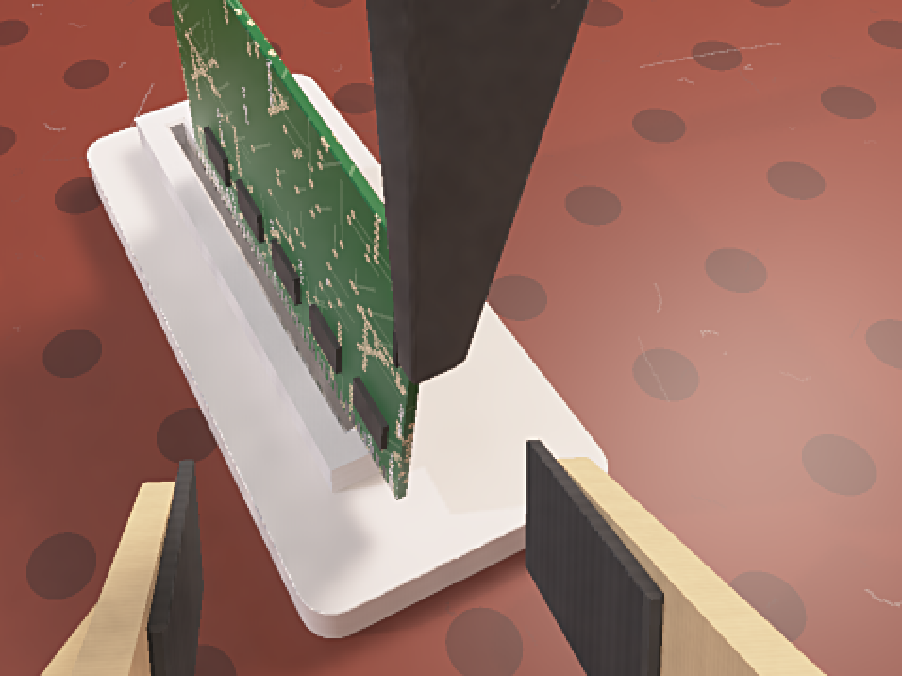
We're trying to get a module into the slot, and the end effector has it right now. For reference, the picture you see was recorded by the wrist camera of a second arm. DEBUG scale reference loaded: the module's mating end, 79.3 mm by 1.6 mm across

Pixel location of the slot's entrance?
[253, 252]
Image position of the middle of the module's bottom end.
[287, 302]
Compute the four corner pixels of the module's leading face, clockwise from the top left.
[200, 160], [208, 157], [400, 486], [390, 490]
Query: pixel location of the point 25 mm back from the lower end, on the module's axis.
[279, 202]
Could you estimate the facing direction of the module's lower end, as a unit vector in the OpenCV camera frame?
[0.04, 0.59, 0.81]
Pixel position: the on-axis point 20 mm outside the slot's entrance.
[241, 170]
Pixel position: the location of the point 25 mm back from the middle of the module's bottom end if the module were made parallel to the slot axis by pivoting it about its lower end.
[276, 197]
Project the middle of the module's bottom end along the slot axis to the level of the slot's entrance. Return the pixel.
[288, 310]
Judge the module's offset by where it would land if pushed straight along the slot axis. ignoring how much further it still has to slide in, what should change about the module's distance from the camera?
make it farther
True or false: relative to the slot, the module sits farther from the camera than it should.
False
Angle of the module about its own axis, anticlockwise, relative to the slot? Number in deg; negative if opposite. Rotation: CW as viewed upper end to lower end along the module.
0
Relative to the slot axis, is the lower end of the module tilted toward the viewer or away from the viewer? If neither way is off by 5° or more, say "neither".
neither
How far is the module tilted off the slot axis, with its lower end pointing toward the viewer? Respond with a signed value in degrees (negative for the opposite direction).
-3
